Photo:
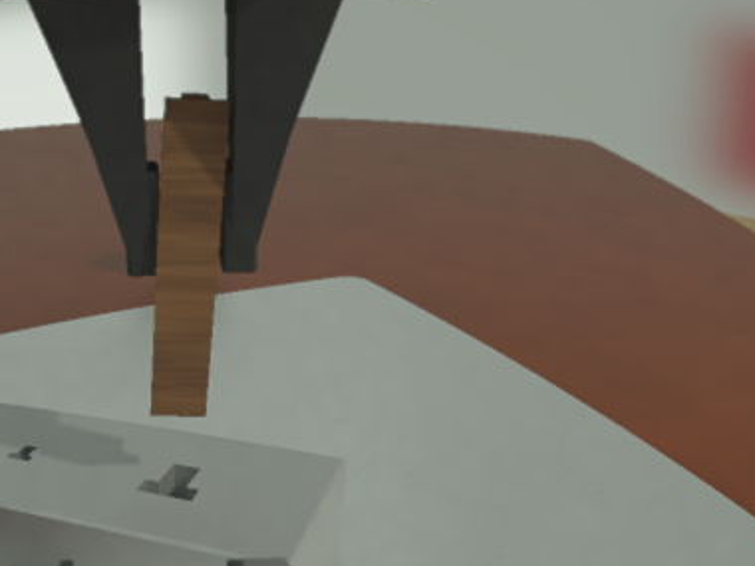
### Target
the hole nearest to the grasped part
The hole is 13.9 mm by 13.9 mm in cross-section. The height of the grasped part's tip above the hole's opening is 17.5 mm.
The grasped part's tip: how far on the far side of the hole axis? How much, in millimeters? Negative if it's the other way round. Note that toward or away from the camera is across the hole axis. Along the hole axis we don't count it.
5

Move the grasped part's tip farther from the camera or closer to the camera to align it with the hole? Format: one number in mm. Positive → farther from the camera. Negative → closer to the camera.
-5

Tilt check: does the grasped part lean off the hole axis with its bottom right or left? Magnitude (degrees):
left, 5 deg

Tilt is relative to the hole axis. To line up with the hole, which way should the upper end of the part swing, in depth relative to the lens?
Away from the lens

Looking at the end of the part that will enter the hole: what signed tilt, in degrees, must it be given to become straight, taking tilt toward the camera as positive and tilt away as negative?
3°

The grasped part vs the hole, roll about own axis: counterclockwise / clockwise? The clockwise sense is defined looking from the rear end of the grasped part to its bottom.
counterclockwise

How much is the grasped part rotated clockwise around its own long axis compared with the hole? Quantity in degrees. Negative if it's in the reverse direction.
-25

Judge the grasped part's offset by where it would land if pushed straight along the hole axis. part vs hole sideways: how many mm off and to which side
1 mm, right

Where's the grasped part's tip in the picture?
[177, 403]

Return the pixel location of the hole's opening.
[175, 480]

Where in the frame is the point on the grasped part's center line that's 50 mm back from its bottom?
[190, 187]

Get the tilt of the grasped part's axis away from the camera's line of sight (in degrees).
61 deg

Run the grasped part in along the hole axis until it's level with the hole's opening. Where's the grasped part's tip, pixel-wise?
[180, 469]

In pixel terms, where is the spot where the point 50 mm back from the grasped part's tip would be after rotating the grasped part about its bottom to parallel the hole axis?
[166, 185]
